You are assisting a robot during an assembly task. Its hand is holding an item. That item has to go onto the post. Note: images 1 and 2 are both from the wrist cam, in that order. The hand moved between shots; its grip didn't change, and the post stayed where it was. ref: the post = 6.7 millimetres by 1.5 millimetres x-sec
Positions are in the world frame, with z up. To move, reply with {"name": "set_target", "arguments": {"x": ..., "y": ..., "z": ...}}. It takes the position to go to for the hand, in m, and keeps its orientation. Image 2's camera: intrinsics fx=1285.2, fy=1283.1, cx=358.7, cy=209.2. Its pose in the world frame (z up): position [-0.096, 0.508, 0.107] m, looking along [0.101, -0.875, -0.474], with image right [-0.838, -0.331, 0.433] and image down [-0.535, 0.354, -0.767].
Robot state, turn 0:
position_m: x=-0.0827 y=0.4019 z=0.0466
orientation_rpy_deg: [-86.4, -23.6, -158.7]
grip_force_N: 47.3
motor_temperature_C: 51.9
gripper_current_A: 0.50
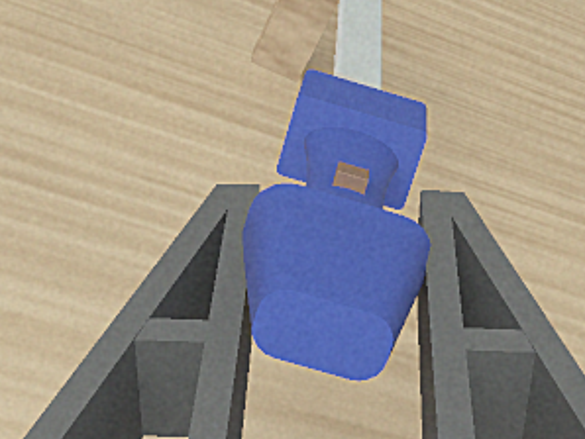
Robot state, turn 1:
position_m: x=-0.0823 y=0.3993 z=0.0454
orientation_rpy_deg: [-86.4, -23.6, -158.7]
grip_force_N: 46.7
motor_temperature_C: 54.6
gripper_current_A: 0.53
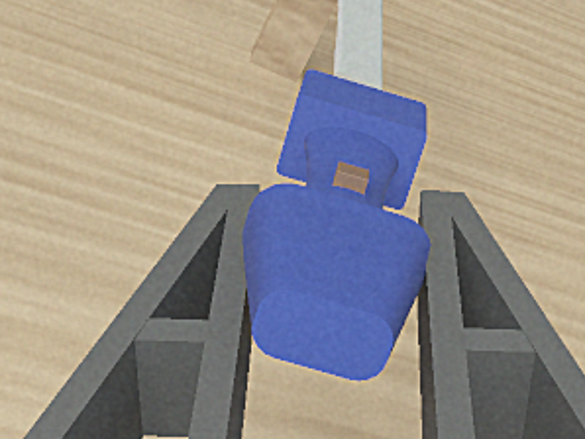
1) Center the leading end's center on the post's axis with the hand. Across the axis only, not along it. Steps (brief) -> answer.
Now at x=-0.0823 y=0.3993 z=0.0454
Move by x=-0.0001 y=0.0000 z=0.0000
x: -0.0823 - 0.0001 = -0.0824
y: 0.3993 + 0.0000 = 0.3993
z: 0.0454 + 0.0000 = 0.0454
So: {"name": "set_target", "arguments": {"x": -0.0824, "y": 0.3993, "z": 0.0454}}
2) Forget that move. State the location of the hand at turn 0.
x=-0.0827 y=0.4019 z=0.0466
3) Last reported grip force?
46.7 N
